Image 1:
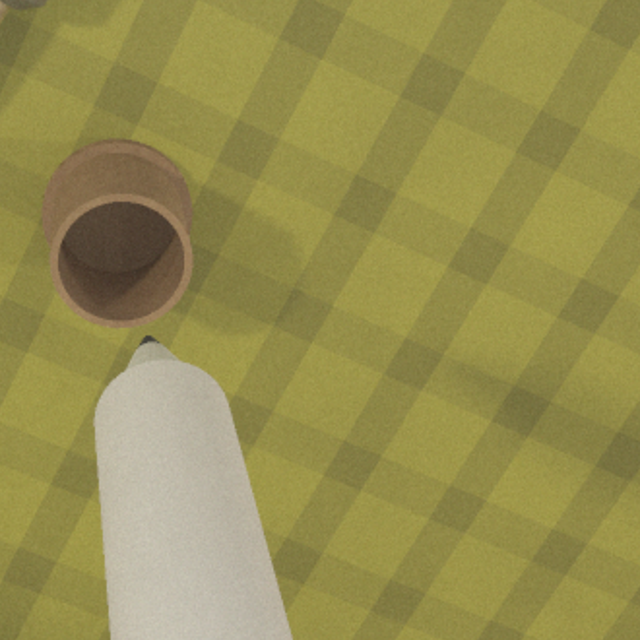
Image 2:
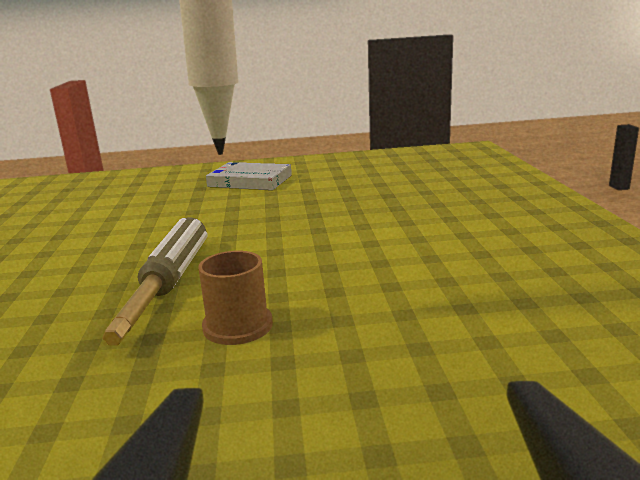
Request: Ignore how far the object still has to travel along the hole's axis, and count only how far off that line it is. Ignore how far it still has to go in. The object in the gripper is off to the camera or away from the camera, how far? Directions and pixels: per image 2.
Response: Away from the camera, 4 mm.

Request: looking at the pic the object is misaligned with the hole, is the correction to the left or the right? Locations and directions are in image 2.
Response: to the left

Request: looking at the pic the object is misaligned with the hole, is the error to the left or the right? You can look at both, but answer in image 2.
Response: to the right

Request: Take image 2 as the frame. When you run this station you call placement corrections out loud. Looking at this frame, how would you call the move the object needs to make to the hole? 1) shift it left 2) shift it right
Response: 1
